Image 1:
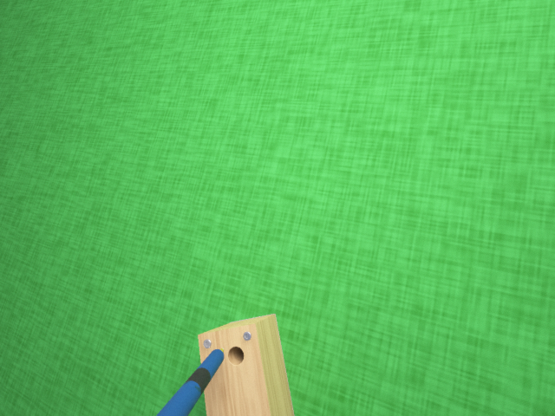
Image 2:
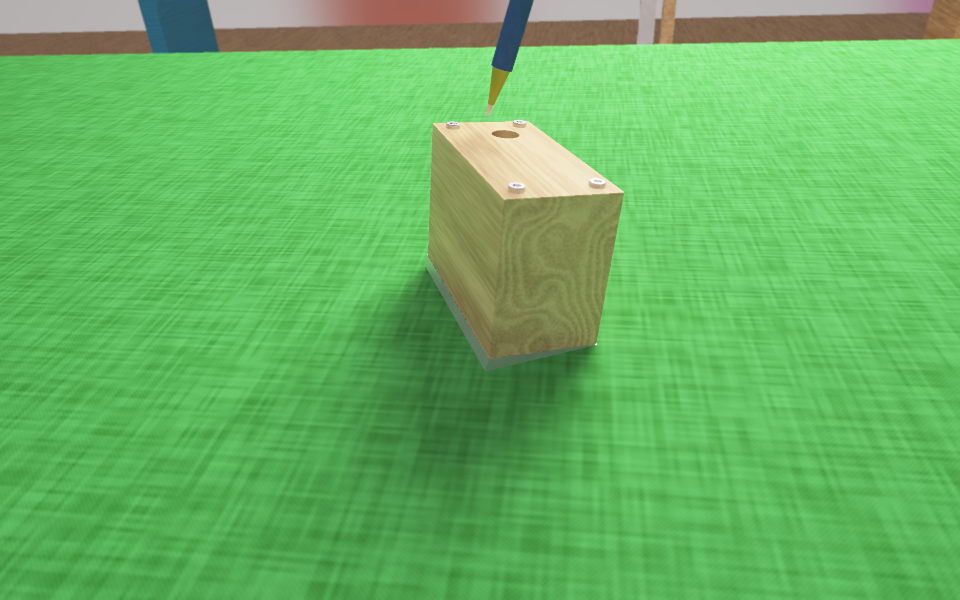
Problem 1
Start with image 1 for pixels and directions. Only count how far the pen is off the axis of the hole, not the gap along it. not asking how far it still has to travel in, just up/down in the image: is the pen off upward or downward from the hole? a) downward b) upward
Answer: b
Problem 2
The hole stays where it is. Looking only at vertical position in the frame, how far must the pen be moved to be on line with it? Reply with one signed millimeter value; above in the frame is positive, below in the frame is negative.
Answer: -4.2 mm
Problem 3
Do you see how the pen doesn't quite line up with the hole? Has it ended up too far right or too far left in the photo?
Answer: It's ended up too far left.
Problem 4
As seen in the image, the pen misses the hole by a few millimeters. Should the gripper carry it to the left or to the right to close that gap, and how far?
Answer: To the right, 5.7 mm
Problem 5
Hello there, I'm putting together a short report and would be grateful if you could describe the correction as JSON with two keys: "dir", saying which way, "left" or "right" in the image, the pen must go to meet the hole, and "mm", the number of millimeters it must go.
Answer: {"dir": "right", "mm": 5.7}
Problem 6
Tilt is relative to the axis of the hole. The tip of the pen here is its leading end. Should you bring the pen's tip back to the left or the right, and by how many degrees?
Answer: The right, 12°
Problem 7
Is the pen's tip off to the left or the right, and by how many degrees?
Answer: The left, 12°
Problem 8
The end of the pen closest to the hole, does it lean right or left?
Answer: It leans left.
